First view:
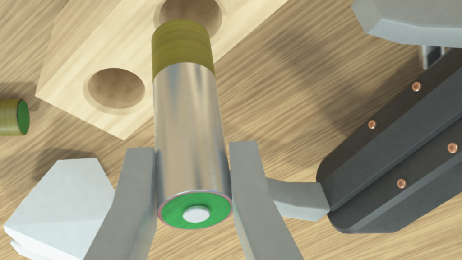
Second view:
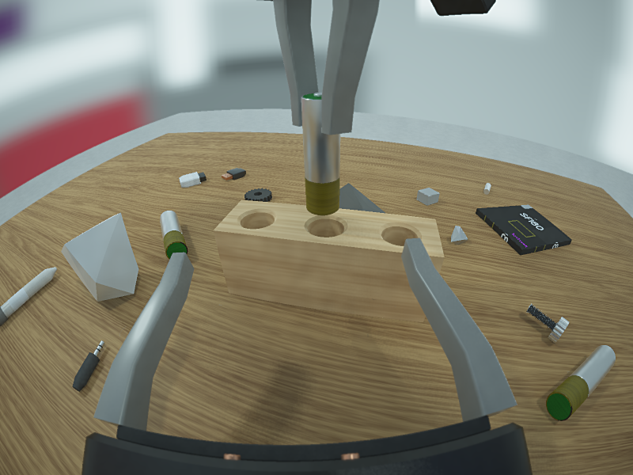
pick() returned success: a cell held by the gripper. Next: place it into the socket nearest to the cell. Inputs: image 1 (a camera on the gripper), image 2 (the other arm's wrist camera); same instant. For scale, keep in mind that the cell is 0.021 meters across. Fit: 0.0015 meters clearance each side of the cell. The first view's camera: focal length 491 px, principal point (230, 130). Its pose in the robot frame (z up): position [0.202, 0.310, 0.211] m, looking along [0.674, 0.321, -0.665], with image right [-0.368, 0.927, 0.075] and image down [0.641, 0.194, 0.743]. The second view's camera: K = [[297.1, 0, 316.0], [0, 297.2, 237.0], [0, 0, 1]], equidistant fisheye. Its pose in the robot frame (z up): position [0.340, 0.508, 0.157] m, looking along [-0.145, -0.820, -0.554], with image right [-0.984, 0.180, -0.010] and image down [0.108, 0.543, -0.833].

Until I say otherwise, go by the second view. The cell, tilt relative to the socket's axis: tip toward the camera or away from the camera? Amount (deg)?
4 degrees away

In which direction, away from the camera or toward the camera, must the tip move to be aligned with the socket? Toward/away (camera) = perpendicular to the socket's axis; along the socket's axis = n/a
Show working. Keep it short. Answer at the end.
The second view: tip at (322, 207), socket at (326, 225)
The first view: tip at (180, 41), socket at (190, 21)
Let g be the gap along the axis, d the offset away from the second view's camera, and s the offset to the right in the second view
s ≈ -2.1 mm
In the second view it looks 11.6 mm out along the axis: 0.85 g + 0.52 d = 11.6
In the first view it looks -3.9 mm across the axis (right is positive): -0.85 d + 0.53 s = -3.9
Solving: g = 11.6 mm, d = 3.3 mm
Answer: Toward
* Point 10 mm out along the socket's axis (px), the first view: (191, 38)
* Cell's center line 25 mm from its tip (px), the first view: (185, 91)
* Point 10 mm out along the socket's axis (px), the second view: (326, 211)
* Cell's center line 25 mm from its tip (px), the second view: (322, 171)
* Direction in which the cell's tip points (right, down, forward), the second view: [0.02, 0.79, 0.61]
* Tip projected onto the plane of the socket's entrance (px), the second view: (322, 222)
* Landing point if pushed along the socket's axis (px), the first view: (180, 22)
